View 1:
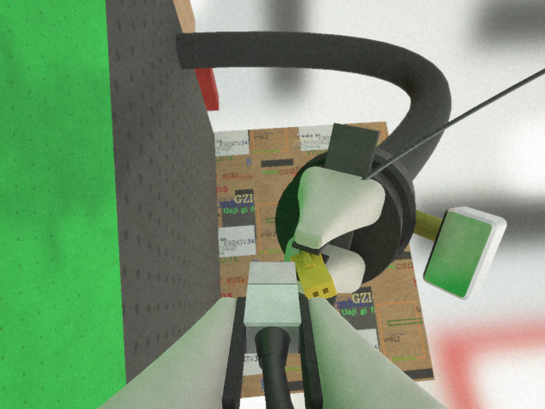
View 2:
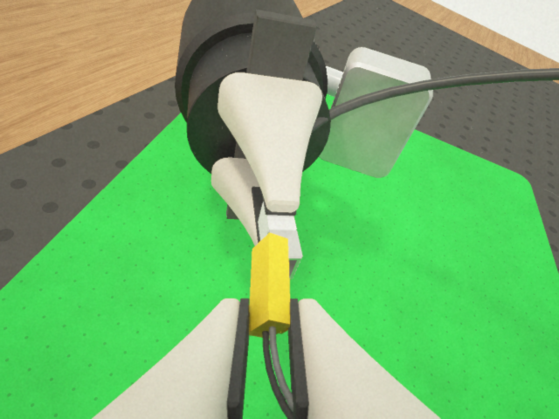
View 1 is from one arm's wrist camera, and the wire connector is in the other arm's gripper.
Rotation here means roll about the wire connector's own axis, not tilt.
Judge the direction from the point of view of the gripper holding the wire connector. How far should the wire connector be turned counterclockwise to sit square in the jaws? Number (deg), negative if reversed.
29.5
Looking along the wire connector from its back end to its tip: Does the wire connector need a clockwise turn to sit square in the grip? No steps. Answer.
no
